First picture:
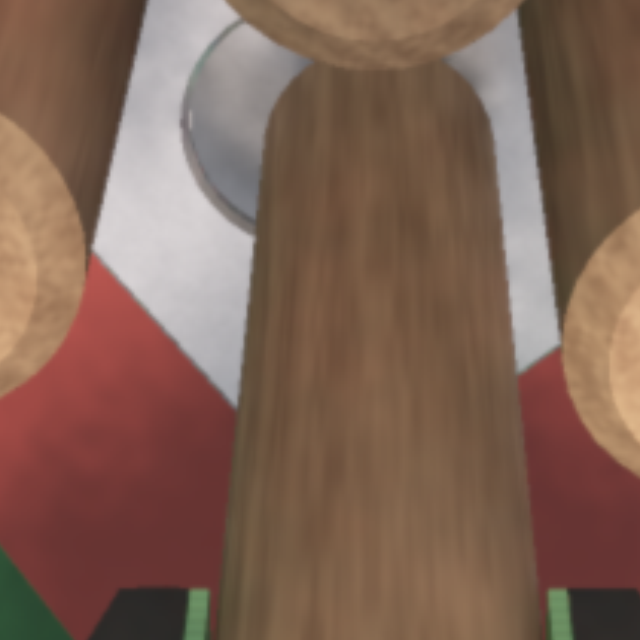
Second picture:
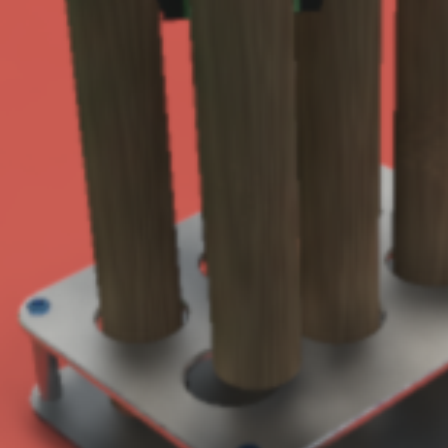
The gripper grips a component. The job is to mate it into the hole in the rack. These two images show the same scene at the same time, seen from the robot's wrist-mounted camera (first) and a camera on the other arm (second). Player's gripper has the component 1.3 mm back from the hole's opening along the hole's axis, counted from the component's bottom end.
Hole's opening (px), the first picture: (314, 127)
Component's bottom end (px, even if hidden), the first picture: (378, 144)
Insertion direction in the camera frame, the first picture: [0.00, -0.50, 0.87]
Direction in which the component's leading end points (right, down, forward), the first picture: [0.00, -0.50, 0.87]
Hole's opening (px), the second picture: (232, 374)
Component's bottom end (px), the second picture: (257, 370)
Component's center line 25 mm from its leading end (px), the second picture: (252, 256)
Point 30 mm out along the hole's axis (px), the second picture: (225, 238)
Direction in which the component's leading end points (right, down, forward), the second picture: [0.06, 0.84, 0.54]
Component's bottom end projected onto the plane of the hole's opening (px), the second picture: (257, 375)
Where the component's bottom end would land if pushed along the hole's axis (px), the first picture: (378, 137)
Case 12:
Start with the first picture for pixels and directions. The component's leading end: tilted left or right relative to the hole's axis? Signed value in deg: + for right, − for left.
0
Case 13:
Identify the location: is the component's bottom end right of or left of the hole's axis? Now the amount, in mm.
4.6 mm right
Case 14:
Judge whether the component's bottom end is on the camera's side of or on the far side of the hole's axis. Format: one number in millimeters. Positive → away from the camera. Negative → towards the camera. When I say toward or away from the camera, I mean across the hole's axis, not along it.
0.6
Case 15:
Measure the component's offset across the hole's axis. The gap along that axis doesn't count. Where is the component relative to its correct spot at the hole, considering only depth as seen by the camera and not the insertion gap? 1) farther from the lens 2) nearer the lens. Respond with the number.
1
